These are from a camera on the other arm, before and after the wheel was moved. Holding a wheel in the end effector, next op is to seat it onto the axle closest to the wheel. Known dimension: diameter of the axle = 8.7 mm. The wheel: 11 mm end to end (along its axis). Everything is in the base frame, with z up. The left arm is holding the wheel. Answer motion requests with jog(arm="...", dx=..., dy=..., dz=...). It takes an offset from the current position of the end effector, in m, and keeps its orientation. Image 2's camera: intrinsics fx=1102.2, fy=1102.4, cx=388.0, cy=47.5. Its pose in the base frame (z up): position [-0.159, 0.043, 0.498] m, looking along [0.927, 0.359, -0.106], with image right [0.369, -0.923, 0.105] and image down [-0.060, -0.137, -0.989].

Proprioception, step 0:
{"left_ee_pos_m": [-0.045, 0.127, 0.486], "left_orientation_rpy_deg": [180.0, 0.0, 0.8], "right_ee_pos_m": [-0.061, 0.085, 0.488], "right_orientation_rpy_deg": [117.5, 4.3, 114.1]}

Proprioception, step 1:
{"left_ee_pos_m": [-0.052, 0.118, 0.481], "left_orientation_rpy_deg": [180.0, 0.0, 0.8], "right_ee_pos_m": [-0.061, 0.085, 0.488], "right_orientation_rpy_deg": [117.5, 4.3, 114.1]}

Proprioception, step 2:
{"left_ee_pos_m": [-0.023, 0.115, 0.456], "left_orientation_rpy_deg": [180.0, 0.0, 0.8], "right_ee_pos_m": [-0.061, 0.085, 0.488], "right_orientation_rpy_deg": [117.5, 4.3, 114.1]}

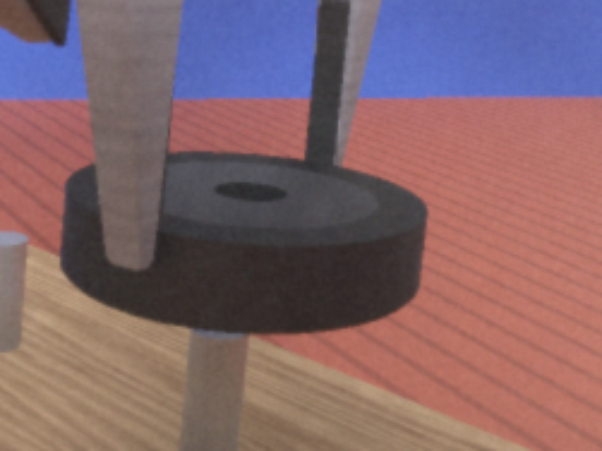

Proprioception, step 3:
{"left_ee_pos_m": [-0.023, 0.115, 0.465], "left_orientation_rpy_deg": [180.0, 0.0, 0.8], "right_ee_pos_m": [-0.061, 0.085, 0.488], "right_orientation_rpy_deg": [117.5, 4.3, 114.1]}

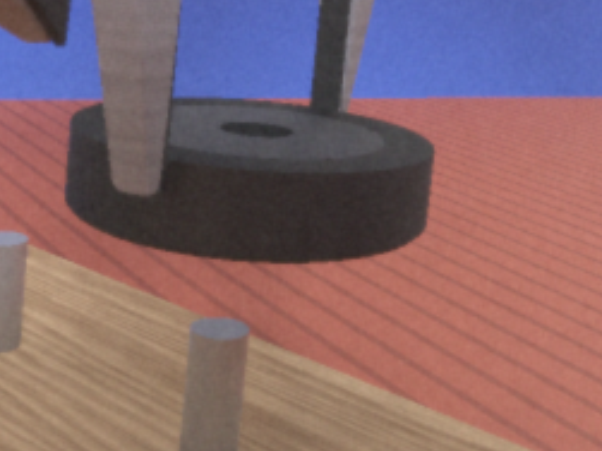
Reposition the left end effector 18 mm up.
jog(arm="left", dx=0.000, dy=0.000, dz=0.018)
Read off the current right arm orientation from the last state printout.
[117.5, 4.3, 114.1]
